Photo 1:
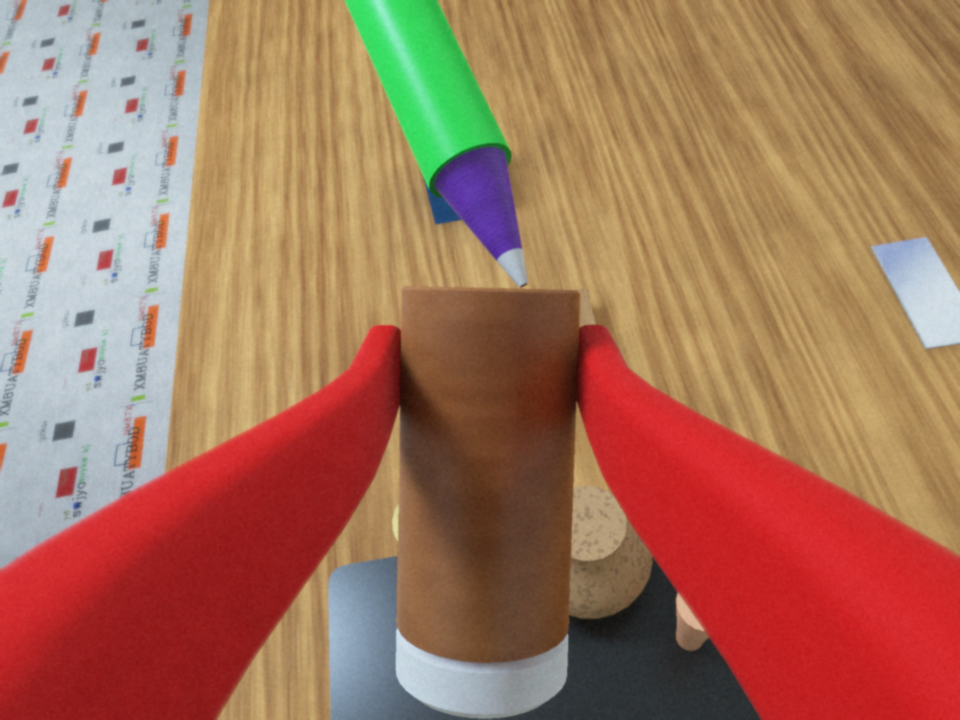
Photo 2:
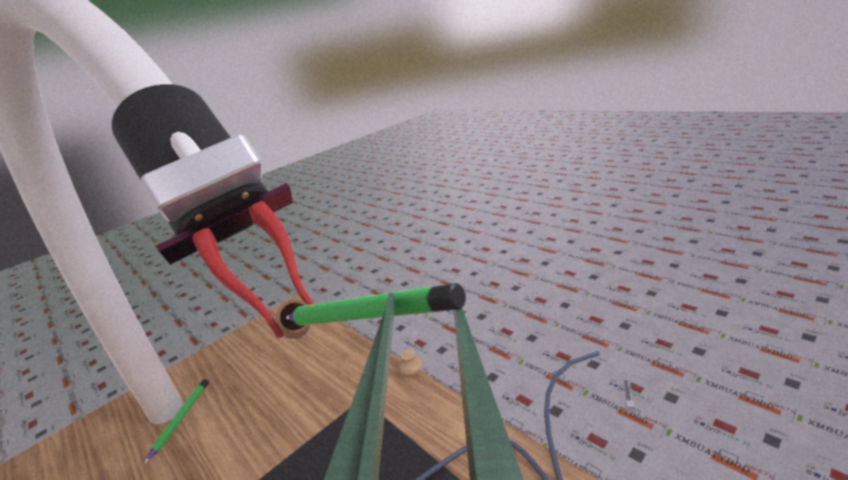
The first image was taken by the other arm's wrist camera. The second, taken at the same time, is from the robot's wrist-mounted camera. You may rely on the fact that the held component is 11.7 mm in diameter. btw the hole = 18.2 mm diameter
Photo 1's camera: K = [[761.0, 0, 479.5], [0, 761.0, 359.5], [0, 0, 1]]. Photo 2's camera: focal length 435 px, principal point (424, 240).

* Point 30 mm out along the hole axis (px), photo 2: (293, 309)
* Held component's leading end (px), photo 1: (523, 285)
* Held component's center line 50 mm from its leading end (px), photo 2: (332, 311)
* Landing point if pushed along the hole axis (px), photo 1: (523, 289)
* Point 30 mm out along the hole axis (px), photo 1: (496, 43)
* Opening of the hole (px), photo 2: (294, 316)
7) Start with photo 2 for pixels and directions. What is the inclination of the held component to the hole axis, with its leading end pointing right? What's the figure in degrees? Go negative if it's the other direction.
-32
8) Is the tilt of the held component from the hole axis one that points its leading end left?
Yes
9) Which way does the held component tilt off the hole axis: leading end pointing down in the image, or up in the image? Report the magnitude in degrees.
Up, 1°
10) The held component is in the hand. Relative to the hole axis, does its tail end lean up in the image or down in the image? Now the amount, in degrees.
Down, 1°
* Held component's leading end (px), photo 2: (287, 317)
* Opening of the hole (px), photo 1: (490, 288)
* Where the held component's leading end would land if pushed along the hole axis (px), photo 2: (287, 317)
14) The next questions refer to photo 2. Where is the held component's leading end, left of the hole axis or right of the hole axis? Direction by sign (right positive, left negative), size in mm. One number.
-4
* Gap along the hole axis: 0 mm
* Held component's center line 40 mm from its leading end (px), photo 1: (406, 35)
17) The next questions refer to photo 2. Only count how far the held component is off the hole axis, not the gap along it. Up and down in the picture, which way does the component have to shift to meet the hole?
Up
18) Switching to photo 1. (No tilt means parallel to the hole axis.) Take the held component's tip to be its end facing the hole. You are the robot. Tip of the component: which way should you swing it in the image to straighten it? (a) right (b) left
b
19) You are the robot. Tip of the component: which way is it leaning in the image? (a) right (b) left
a
